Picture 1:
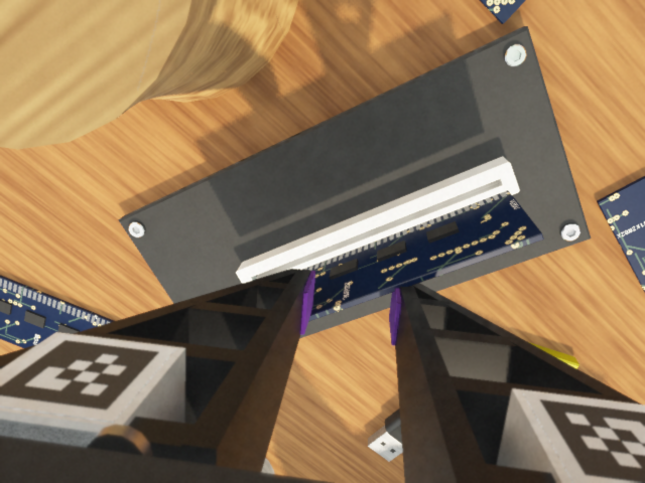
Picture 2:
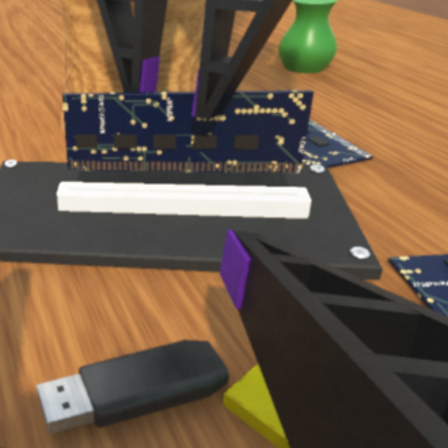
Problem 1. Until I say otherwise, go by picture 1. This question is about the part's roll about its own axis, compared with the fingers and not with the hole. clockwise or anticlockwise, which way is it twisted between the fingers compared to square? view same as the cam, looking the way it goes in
anticlockwise
